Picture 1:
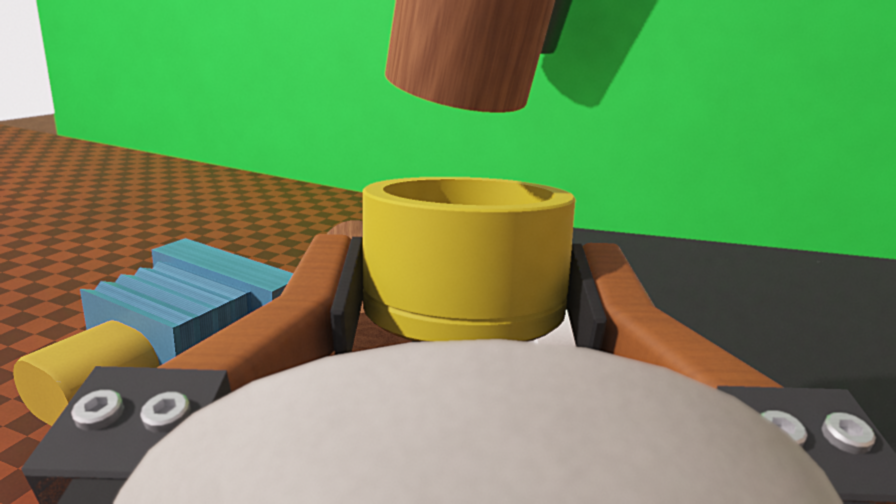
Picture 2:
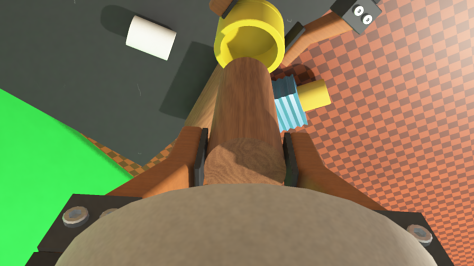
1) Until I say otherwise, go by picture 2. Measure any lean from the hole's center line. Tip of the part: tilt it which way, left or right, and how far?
1.8° to the right
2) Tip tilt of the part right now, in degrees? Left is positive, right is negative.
+1.8°
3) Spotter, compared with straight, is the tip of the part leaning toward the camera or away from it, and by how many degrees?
Away from the camera, 18.9°
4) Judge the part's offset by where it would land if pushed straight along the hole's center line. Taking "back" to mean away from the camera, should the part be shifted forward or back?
forward
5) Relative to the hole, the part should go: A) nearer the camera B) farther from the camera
A
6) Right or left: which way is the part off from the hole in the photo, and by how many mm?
Left, 0.7 mm
